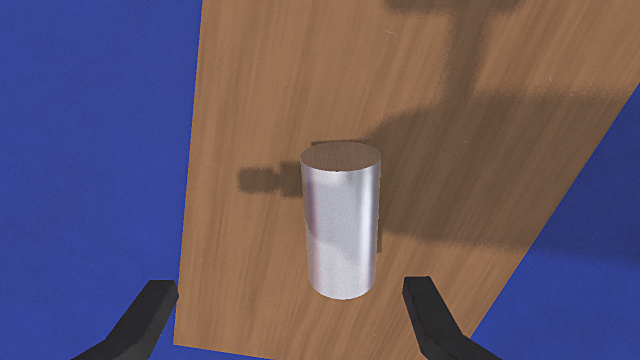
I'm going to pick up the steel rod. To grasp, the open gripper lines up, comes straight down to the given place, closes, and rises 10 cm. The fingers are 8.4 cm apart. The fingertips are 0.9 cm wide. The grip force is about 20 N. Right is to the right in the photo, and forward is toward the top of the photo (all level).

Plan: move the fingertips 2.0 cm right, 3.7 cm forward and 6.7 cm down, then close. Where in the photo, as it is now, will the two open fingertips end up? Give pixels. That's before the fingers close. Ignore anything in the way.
(253, 136) and (418, 135)

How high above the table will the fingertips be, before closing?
2.1 cm

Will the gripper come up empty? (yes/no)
yes

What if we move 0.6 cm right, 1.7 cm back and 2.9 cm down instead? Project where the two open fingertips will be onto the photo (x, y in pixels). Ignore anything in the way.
(219, 271) and (396, 268)

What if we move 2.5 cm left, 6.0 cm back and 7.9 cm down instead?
(201, 270) and (327, 268)

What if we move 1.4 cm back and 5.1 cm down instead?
(218, 237) and (376, 235)

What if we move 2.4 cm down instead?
(198, 248) and (389, 245)
